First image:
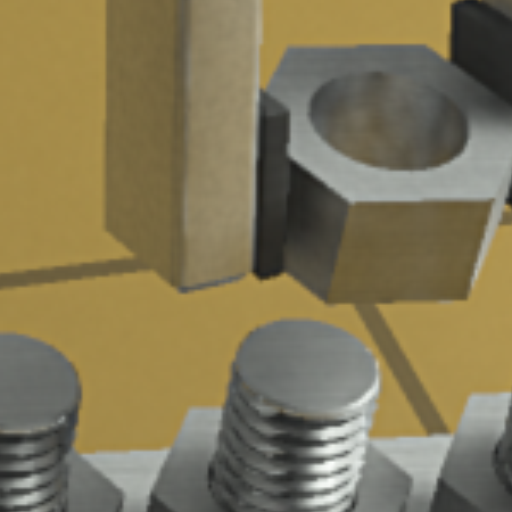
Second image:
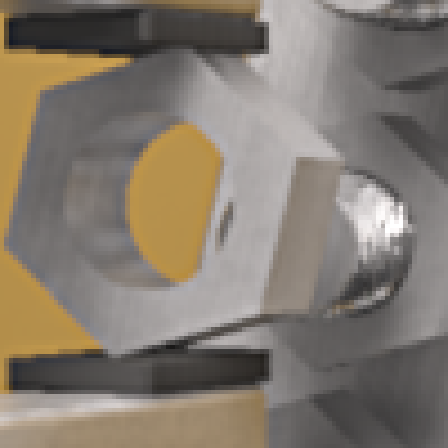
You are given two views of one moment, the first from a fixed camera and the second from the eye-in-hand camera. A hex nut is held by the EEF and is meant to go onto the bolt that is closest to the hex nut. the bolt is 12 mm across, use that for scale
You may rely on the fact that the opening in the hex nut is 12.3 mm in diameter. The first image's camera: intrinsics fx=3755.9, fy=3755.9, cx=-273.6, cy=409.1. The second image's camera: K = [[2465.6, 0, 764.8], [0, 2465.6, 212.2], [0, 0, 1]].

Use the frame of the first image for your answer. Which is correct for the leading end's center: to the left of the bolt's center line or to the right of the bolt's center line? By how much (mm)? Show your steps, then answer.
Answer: Leading end at [363, 225], bolt at [308, 363]
Gap along the axis ≈ 12.3 mm
Pushed straight on, it lands at [336, 344]
Its miss has a component of 23.7 px to the right
Scale that way ≈ 12.71 px/mm
Offset = 23.7 / 12.71 = 1.9 mm
=> right, 1.9 mm
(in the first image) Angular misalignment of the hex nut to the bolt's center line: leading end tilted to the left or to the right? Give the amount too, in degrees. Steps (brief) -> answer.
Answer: Leading end at [363, 225]
10 mm back along its center line: [388, 123]
If it were straight, that would be at [385, 123]
The difference has a component of 2.3 px to the right
At about 13.34 px/mm, that's 2.3 / 13.34 = 0.2 mm
Its back end leans asin(0.2 / 10) = 1° that way, so its leading end points to the left
=> left, 1 degree
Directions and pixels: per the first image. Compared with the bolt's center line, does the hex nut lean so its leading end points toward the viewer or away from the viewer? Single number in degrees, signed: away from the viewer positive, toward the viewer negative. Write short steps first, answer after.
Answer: Leading end at [363, 225]
10 mm back along its center line: [388, 123]
If it were straight, that would be at [385, 123]
The difference has a component of 1.0 px away from the viewer
At about 7.88 px/mm, that's 1.0 / 7.88 = 0.1 mm
Its back end leans asin(0.1 / 10) = 1° that way, so its leading end points toward the viewer
=> -1
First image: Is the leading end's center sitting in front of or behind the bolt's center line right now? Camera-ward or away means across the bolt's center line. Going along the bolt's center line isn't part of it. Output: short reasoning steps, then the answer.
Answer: The first image: leading end at [363, 225], bolt at [308, 363]
The second image: leading end at [206, 203], bolt at [285, 246]
Let g be the gap along the axis, d the offset away from the first image's camera, and s the offset to the right in the first image
s ≈ 1.9 mm
In the first image it looks 11.4 mm out along the axis: 0.76 g + 0.65 d = 11.4
In the second image it looks -3.4 mm across the axis (down is positive): -0.64 d - 0.77 s = -3.4
Solving: g = 12.4 mm, d = 3.0 mm
=> behind
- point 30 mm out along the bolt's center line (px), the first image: [373, 60]
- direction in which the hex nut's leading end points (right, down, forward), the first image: [-0.08, 0.74, 0.66]
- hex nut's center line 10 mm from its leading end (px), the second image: [150, 201]
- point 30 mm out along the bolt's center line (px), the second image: [121, 255]
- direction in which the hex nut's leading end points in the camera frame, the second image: [0.17, 0.01, 0.99]
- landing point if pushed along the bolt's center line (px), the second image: [268, 203]
